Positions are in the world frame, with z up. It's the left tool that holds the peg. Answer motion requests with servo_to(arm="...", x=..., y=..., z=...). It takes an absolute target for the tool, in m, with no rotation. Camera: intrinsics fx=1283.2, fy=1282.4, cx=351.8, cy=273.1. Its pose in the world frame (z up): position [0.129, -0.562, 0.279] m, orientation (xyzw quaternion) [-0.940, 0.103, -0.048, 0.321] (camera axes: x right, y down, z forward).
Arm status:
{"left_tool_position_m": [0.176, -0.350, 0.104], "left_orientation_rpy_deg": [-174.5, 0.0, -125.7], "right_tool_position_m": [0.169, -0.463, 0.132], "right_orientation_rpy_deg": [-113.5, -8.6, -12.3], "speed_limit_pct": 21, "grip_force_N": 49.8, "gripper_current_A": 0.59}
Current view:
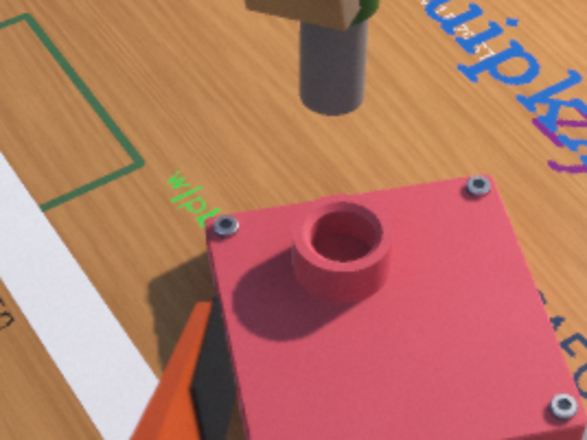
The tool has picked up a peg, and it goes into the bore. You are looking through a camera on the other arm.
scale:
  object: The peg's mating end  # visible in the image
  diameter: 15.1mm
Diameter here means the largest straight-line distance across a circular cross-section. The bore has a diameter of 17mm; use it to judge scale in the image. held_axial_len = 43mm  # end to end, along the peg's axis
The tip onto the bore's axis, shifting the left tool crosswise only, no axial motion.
servo_to(arm="left", x=0.178, y=-0.356, z=0.104)
